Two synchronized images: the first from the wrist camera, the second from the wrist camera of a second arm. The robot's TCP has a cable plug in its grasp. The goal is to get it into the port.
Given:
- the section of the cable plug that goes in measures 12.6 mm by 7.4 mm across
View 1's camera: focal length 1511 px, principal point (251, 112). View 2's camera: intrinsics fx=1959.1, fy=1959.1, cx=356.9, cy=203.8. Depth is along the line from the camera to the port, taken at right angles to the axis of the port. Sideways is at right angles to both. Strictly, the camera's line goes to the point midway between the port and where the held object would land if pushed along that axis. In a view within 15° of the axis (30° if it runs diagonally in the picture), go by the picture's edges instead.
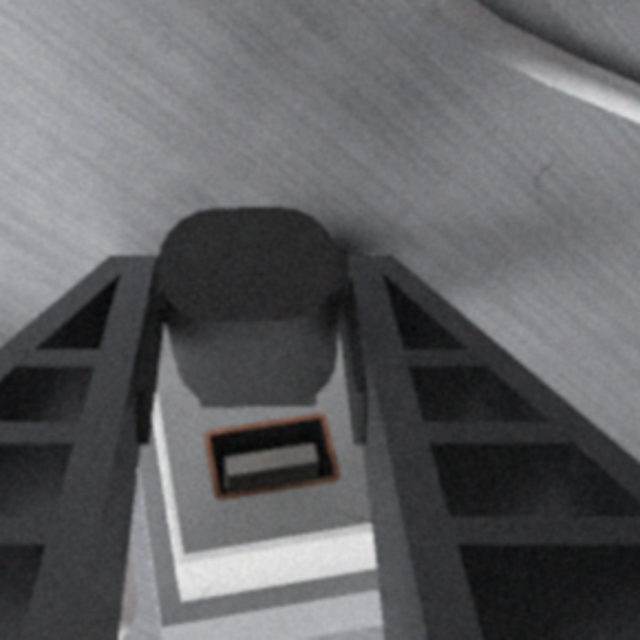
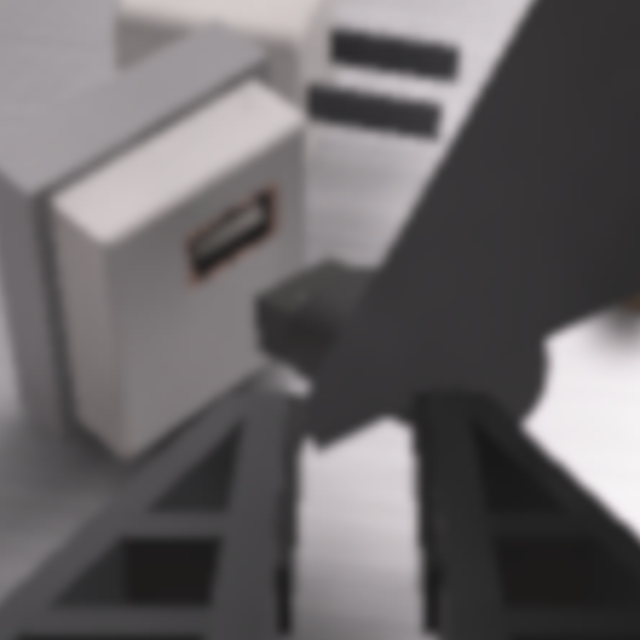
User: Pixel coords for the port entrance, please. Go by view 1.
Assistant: (271, 455)

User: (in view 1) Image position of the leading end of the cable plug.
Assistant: (258, 375)

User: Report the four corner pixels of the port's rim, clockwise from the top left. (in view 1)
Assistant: (208, 435), (321, 417), (335, 476), (219, 495)

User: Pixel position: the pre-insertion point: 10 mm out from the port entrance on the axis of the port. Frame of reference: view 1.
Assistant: (271, 407)

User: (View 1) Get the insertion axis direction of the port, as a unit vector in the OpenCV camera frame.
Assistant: [0.01, 0.68, 0.73]

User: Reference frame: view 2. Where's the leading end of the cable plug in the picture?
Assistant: (292, 302)

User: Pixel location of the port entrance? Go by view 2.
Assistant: (233, 235)

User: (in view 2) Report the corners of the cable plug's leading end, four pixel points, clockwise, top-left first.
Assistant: (251, 295), (328, 254), (331, 309), (255, 351)

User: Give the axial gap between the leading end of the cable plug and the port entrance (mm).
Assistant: 9.4

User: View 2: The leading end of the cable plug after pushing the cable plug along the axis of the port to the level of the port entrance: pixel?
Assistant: (238, 260)

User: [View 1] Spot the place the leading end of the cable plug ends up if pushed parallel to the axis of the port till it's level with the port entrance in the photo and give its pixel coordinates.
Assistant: (258, 420)

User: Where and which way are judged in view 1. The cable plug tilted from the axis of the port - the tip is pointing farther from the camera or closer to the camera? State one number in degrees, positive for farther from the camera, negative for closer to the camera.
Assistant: +15

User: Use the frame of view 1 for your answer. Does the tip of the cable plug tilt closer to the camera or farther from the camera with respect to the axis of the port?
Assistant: farther

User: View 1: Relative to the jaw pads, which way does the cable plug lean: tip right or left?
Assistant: right

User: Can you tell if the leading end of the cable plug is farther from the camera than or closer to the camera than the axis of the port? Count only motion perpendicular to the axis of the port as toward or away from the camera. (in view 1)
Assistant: farther

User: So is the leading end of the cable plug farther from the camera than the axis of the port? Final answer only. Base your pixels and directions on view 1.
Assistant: yes

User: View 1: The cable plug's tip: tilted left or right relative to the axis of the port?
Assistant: right

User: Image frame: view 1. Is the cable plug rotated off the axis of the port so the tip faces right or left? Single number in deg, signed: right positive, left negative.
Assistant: +2

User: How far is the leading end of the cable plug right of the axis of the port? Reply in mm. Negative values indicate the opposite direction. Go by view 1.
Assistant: -1.4

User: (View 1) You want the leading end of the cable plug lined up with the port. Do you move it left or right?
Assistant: right

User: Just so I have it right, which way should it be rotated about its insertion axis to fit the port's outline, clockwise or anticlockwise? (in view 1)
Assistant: Anticlockwise

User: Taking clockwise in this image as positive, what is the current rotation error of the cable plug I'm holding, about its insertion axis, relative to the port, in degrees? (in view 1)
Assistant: +10°

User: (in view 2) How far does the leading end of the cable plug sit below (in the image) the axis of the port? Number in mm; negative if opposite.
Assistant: +2.0
